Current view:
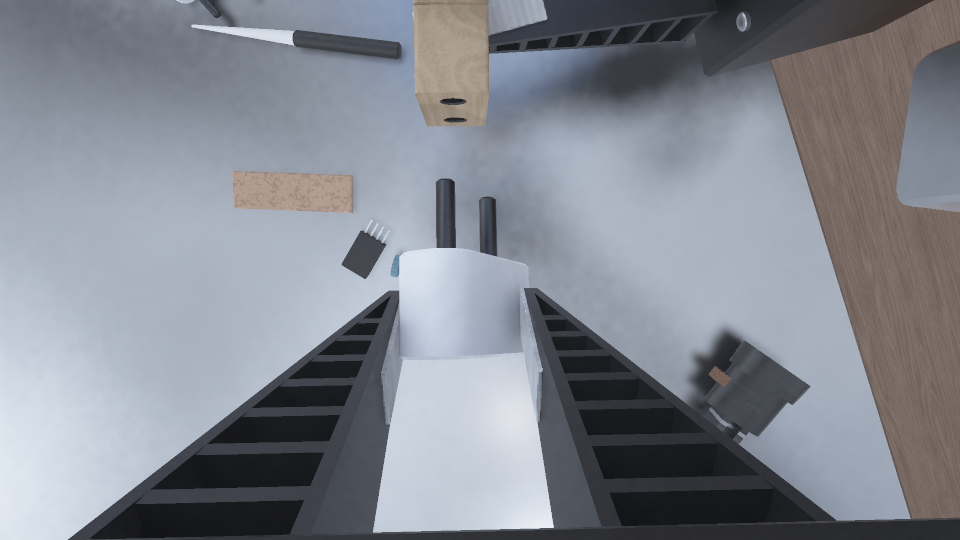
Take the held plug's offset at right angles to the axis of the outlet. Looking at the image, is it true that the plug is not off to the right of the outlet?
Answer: No
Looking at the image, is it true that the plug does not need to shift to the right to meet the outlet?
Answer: Yes
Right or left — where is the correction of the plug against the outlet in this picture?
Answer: Left
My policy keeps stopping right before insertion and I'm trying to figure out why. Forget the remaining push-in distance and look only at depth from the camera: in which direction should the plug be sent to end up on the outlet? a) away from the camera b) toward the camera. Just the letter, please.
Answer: a
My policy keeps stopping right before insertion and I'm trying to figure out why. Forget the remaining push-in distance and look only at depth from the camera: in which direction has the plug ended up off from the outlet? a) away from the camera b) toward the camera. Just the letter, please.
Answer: b
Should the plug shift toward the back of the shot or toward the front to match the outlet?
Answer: Toward the back
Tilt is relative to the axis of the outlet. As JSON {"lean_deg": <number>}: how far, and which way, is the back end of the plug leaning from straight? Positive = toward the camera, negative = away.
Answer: {"lean_deg": 10}
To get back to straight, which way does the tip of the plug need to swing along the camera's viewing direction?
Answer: Toward the camera
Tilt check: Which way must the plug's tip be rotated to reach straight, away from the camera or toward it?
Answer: The tip must be rotated 10° toward the camera.
